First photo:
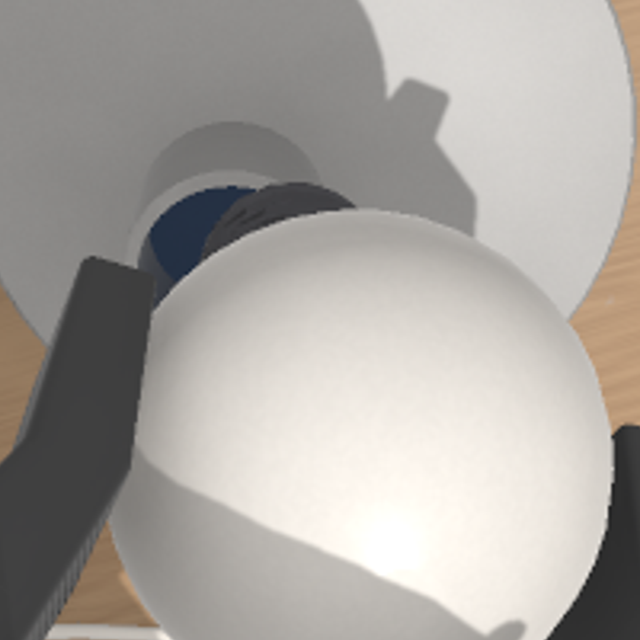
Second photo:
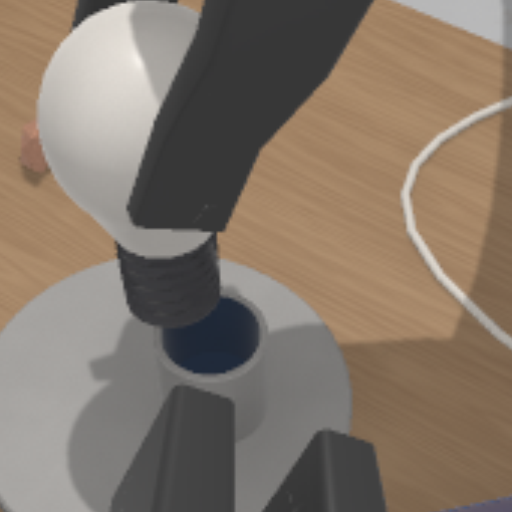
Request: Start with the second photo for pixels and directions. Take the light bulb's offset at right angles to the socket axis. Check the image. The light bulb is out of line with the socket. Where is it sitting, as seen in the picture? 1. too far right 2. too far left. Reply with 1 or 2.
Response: 2

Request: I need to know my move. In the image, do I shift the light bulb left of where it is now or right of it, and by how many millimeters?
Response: Right of it, 9.0 mm

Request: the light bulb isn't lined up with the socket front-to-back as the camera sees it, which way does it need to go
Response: forward, toward the camera

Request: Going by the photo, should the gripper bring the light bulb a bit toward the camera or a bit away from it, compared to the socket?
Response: A bit toward the camera, 4.1 mm.

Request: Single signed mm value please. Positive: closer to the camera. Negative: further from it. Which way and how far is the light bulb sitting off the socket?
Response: -4.1

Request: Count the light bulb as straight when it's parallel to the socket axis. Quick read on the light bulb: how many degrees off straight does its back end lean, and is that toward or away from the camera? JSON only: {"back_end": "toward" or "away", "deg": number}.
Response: {"back_end": "away", "deg": 5}
